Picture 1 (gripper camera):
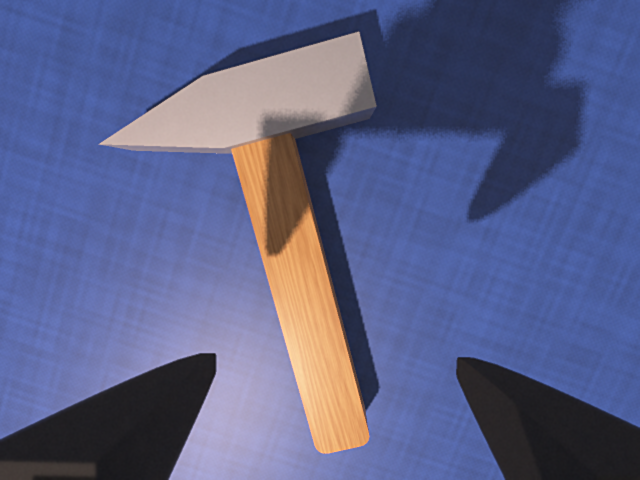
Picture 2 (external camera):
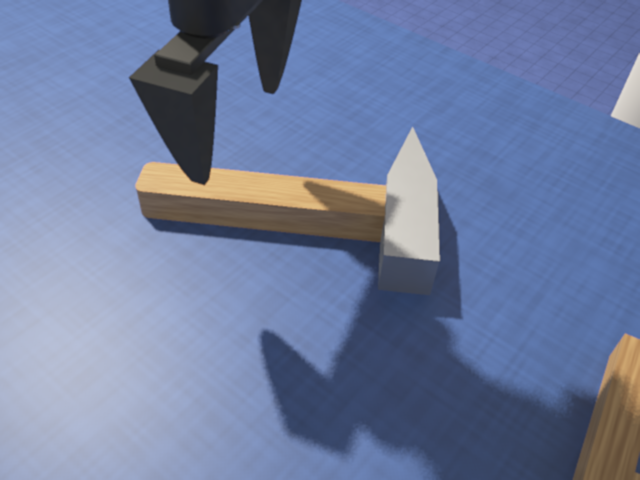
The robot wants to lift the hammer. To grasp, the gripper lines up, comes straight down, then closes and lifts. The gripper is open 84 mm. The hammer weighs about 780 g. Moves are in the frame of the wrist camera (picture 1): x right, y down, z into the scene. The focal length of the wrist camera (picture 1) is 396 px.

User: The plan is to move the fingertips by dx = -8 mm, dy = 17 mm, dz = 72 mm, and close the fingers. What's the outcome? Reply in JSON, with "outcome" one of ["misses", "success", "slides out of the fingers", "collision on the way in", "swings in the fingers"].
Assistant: {"outcome": "swings in the fingers"}

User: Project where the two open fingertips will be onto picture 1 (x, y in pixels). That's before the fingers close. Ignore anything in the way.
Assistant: (237, 352) and (394, 355)

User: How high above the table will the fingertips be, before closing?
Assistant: 5 mm
